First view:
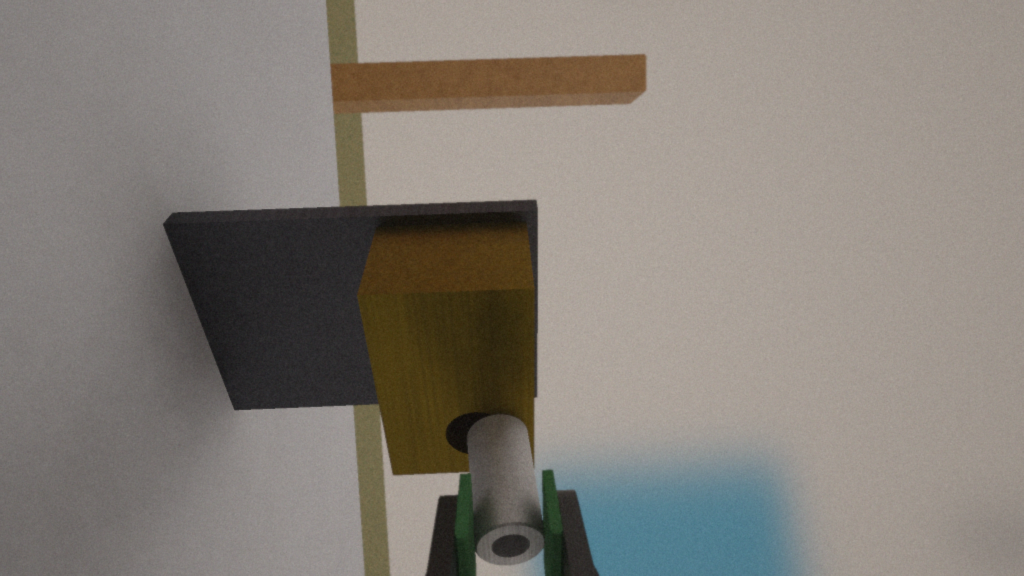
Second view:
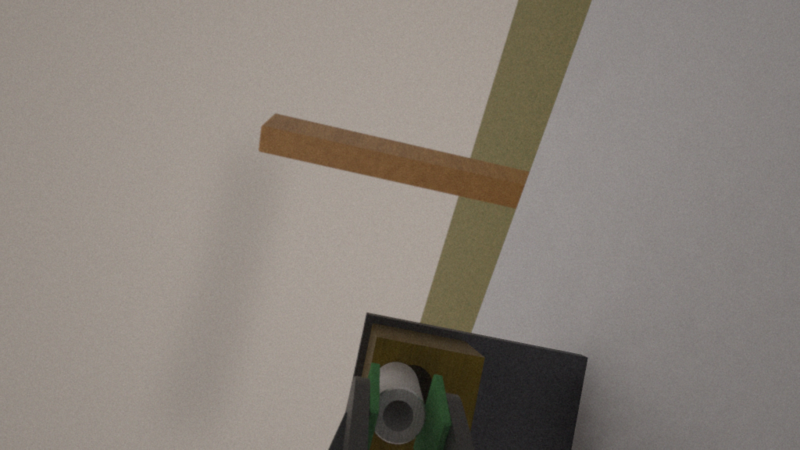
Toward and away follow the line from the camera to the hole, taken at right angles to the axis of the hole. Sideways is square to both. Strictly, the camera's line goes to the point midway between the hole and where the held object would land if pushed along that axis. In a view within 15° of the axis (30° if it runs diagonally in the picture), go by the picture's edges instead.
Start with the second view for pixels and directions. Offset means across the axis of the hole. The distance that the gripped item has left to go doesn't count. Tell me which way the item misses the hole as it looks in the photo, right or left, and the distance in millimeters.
Left, 4.0 millimeters
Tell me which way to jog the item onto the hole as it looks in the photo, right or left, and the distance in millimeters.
Right, 4.0 millimeters
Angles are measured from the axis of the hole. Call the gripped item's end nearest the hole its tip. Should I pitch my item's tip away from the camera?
No.
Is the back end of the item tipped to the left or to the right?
left
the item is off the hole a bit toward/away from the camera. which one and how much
toward, 2.8 mm
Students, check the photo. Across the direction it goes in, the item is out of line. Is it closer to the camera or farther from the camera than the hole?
Closer
